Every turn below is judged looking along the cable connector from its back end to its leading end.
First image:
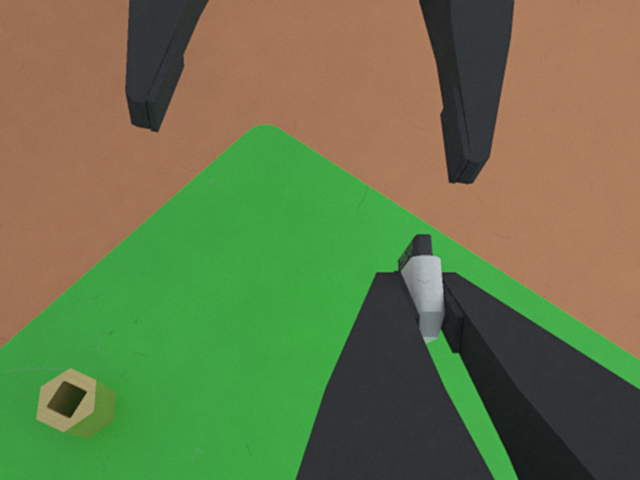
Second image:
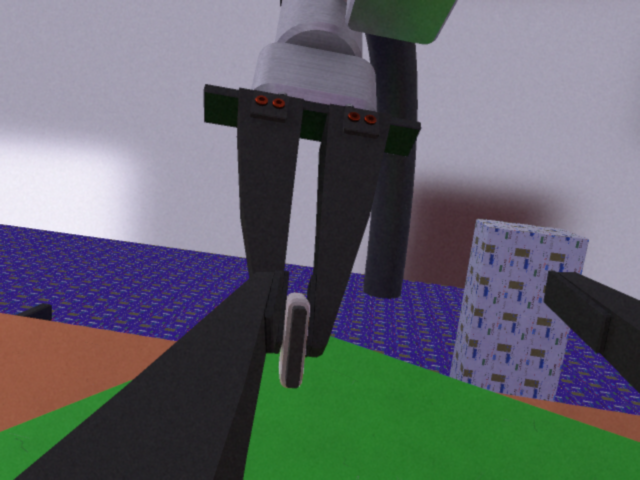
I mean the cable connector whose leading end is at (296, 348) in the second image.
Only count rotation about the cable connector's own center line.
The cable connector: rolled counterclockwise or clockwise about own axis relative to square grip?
Clockwise
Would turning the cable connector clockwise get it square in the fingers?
No
